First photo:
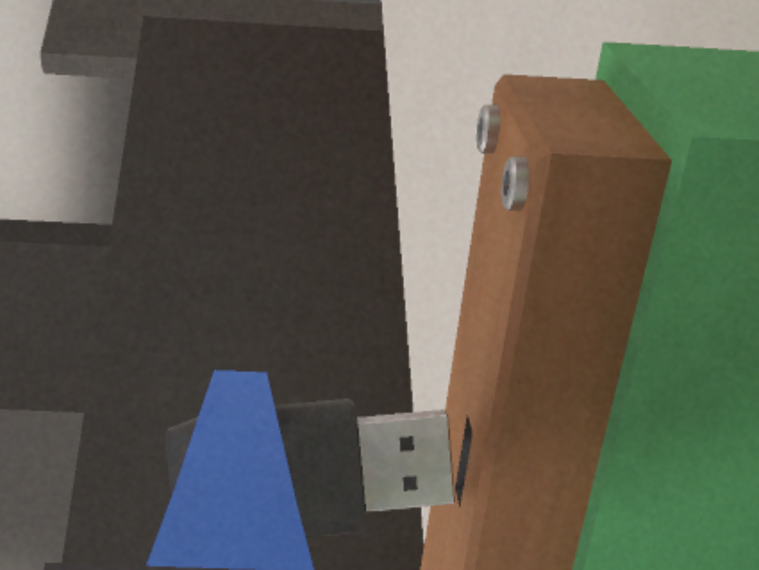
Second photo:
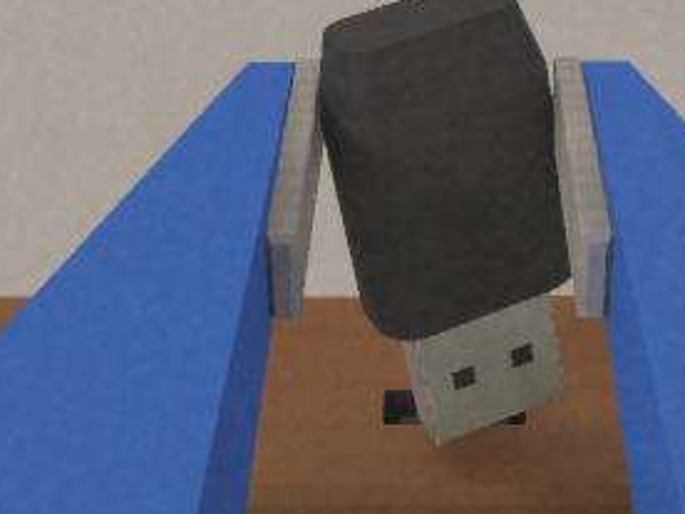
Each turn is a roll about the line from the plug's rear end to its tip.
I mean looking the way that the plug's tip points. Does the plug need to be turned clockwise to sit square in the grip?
yes
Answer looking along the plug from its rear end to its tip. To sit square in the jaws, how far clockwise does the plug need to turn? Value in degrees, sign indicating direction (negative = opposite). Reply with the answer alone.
+22
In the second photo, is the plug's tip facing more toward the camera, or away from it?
away
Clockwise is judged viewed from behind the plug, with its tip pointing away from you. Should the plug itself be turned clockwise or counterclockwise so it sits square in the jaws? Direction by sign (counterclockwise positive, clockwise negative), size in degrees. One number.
-22
